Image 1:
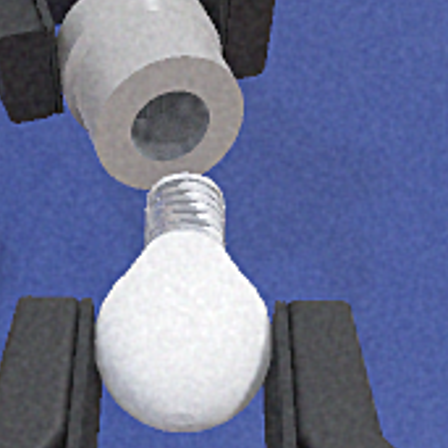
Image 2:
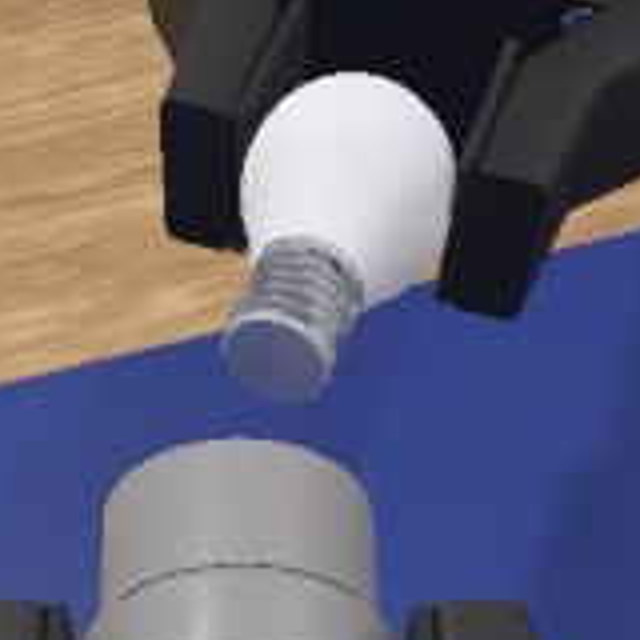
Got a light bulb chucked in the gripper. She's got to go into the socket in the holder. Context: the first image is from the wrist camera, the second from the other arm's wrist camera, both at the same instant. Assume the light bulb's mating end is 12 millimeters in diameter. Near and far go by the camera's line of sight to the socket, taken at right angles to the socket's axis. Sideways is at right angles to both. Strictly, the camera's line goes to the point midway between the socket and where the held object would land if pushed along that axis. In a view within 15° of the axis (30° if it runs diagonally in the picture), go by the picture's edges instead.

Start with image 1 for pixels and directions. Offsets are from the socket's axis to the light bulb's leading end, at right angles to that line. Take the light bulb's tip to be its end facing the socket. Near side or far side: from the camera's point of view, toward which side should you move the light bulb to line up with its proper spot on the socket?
Far side

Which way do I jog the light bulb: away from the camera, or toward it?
away

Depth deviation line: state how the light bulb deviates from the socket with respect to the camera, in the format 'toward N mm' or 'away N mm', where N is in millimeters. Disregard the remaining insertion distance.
toward 2.8 mm

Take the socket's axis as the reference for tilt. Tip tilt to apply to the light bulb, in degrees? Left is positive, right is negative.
+18.7°

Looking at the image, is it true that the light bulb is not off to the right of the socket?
Yes

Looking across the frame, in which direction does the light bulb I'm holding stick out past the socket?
To the left.

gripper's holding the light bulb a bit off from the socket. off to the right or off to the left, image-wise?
to the left
